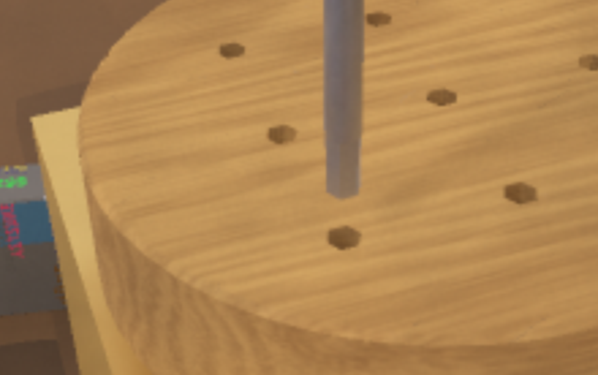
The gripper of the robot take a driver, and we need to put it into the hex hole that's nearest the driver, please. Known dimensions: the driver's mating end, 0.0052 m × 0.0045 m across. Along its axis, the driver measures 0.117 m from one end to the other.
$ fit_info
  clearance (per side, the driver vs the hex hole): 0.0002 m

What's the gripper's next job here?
It's lined up and straight, so slide it straight in.
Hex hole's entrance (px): (343, 237)
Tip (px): (343, 189)
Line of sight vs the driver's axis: 51°
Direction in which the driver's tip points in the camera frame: [0.05, 0.79, 0.62]
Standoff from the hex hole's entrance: 9.0 mm
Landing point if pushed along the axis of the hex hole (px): (343, 237)
